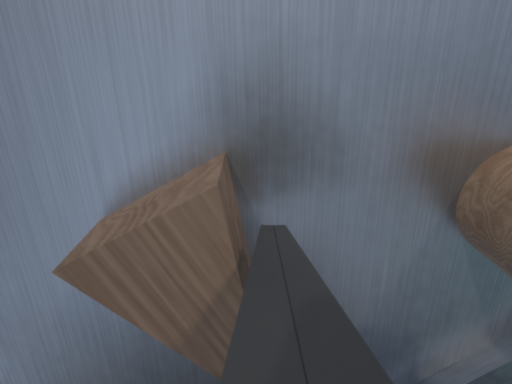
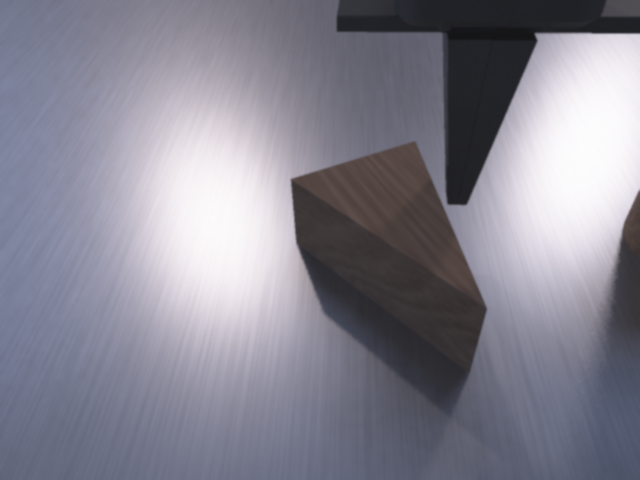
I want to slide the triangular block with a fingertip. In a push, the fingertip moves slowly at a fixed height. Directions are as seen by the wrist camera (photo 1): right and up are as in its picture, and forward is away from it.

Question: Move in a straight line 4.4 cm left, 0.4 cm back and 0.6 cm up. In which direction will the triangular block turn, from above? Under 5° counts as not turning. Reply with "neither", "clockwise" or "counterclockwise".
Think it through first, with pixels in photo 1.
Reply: The push goes from (272, 235) to (153, 219).
In photo 1, it goes mostly left.
The center of mass is at (195, 269). Projected to the push's height, it's at (193, 277).
The push's line passes above the center of mass.
Pushing left, above the center of mass, turns it counterclockwise.
Answer: counterclockwise

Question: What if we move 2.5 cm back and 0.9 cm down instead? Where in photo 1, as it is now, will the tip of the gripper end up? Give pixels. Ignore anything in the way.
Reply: (276, 275)
